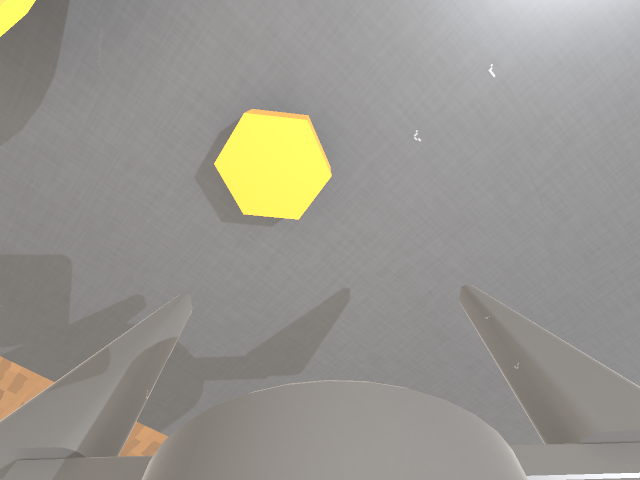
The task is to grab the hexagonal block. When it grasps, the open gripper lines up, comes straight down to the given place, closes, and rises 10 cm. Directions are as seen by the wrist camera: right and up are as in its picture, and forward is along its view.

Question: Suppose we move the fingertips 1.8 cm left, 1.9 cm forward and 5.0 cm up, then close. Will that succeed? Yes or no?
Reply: Yes

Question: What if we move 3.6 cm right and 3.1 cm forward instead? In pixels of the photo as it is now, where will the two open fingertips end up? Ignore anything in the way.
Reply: [302, 288] and [513, 281]

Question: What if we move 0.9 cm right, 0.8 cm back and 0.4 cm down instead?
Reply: [209, 321] and [499, 312]
